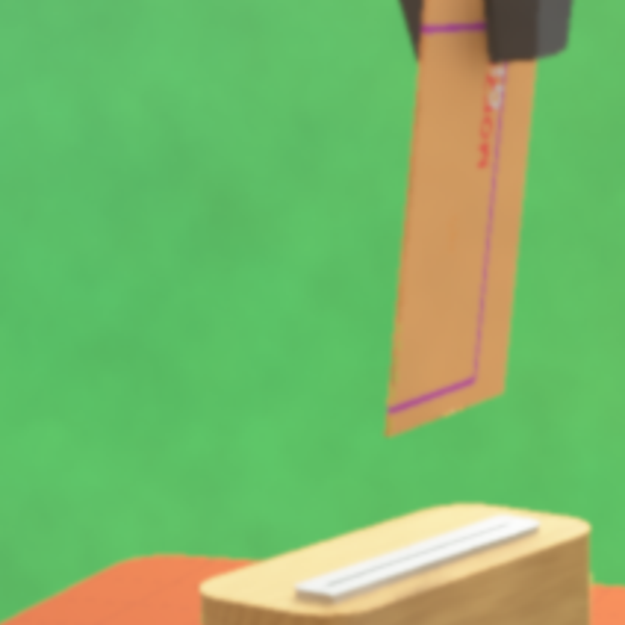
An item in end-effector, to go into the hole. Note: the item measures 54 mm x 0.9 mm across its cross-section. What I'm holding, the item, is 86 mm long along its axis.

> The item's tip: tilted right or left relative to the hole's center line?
left

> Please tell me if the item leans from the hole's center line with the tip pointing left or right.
left

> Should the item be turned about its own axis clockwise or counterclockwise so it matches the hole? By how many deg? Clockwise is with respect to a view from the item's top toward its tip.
14 degrees clockwise

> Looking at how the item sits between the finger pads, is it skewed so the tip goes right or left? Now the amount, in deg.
10 degrees left

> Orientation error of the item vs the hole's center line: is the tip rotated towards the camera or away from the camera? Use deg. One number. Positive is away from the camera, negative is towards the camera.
+1

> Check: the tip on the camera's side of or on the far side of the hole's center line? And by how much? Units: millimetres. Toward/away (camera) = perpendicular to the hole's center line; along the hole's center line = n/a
Hard to tell from this view: somewhere between 3.0 mm to the camera's side and 7.0 mm to the far side. I'd look again from closer, or from another side.

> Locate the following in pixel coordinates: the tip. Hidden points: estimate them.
x=446, y=414

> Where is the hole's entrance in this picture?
x=422, y=553

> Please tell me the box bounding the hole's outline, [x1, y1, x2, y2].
[324, 523, 512, 585]

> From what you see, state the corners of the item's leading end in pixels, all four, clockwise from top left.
x=388, y=435, x=496, y=393, x=500, y=394, x=392, y=436

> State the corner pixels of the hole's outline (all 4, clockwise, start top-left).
x=324, y=584, x=504, y=523, x=512, y=524, x=332, y=585

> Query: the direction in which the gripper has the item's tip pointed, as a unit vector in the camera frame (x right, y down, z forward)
[-0.10, 0.97, 0.21]

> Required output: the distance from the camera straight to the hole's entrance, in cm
50.6 cm

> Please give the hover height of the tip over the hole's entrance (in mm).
24.8

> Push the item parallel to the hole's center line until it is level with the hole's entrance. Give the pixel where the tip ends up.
x=449, y=545
